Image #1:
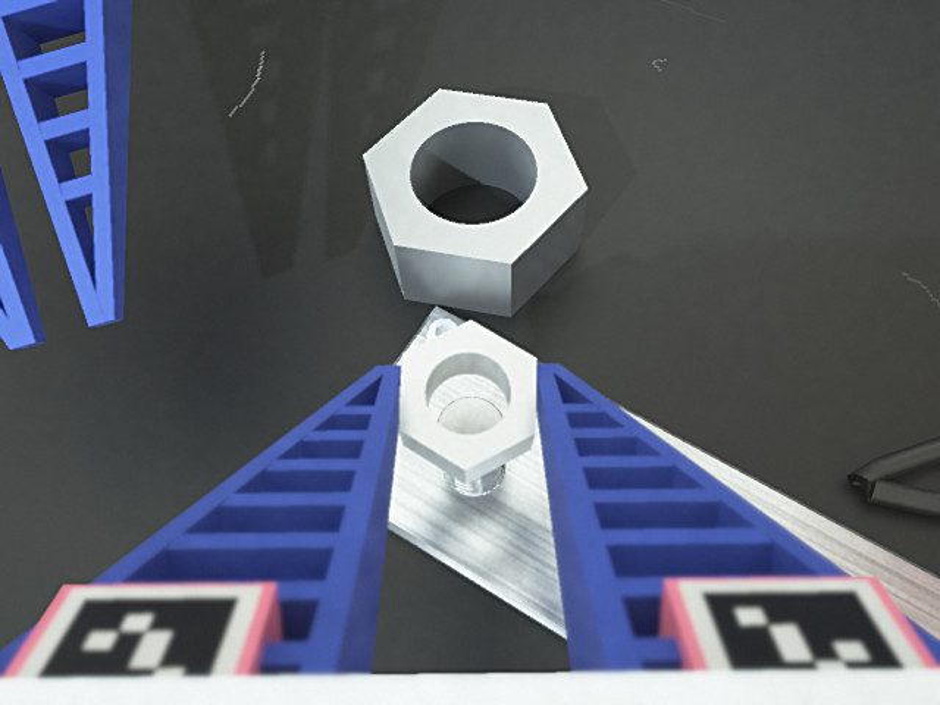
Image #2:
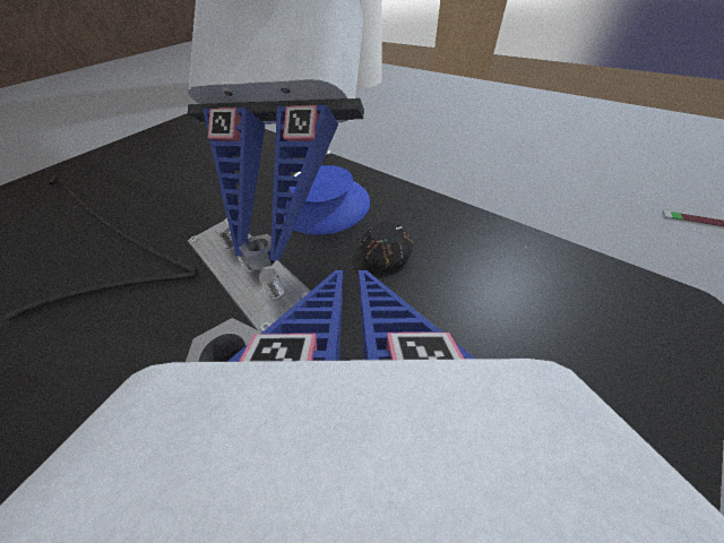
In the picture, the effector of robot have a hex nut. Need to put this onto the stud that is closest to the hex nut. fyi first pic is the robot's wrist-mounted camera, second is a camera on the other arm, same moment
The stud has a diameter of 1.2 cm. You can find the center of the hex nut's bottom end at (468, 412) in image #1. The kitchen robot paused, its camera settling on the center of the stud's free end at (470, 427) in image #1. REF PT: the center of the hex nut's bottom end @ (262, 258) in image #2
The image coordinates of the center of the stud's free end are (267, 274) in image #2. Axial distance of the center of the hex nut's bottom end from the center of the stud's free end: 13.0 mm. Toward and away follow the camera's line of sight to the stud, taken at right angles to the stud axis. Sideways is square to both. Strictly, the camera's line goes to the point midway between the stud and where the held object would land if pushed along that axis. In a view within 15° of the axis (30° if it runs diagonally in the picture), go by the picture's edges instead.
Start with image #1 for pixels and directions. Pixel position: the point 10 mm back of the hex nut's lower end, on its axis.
(468, 393)

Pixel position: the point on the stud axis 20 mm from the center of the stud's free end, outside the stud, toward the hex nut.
(465, 375)

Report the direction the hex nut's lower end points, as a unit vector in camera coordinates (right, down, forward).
[0.00, 0.33, 0.94]

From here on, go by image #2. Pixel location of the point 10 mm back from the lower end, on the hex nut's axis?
(257, 245)

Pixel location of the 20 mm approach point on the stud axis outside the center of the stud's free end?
(256, 253)

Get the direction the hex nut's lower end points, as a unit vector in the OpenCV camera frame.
[0.08, 0.74, 0.67]

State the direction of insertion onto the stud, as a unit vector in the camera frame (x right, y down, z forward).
[0.08, 0.64, 0.76]

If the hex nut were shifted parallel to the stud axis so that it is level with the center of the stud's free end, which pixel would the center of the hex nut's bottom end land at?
(269, 271)

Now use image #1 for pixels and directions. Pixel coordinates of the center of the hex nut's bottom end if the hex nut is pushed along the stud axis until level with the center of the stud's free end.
(471, 443)

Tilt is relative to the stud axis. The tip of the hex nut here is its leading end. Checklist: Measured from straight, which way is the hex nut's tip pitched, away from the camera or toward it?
The tip is pitched 8° away from the camera.

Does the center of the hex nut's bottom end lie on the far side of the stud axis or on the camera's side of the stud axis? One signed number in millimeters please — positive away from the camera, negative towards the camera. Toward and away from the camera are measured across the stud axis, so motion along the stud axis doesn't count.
-3

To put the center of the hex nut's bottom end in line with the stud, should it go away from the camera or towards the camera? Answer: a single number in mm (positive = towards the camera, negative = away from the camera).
-3

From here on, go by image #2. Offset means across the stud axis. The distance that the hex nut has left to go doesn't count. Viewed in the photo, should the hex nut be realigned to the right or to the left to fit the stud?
Left

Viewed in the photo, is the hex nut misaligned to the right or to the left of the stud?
Right
